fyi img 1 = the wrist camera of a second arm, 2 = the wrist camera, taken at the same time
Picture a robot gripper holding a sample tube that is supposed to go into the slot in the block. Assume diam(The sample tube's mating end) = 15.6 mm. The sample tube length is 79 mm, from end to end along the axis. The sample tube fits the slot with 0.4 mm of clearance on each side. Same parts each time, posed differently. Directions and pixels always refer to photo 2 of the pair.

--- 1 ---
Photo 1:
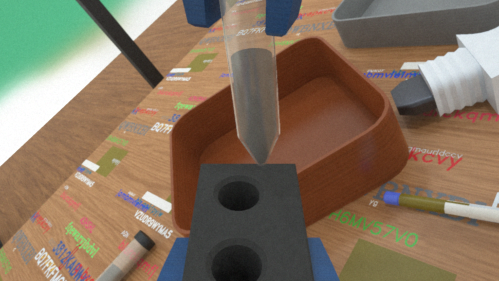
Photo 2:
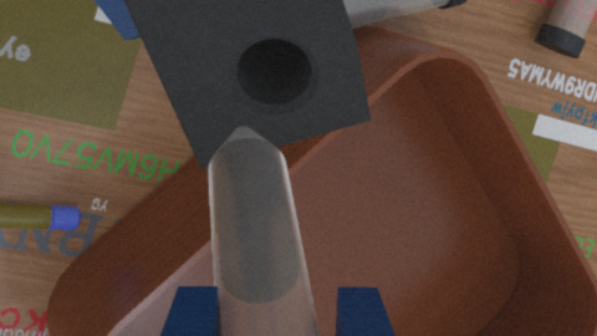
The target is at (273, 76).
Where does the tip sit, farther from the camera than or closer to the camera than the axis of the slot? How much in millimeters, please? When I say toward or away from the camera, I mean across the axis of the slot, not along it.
Farther, 8.7 mm
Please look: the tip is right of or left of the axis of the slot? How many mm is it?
Left, 6.2 mm

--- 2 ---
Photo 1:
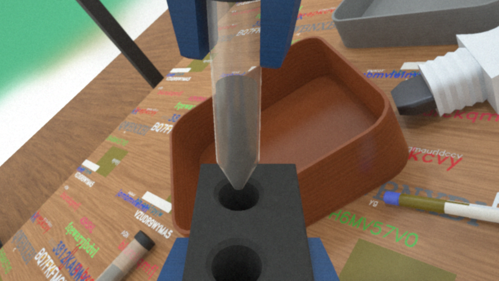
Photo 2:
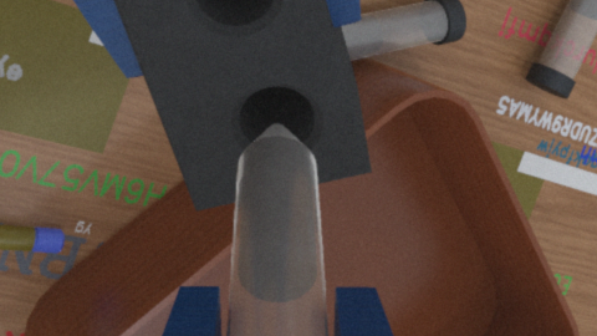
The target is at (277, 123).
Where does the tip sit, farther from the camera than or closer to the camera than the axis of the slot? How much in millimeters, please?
0.0 mm
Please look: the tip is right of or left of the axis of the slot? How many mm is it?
0.0 mm

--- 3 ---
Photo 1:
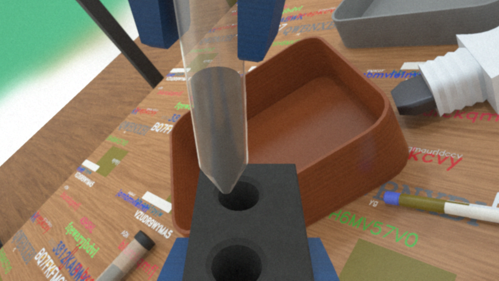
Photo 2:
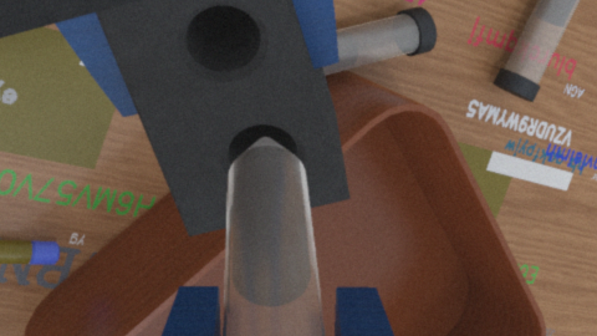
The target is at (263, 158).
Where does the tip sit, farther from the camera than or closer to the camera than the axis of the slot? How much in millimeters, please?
Closer, 12.9 mm
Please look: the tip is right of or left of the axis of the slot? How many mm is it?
Right, 0.6 mm
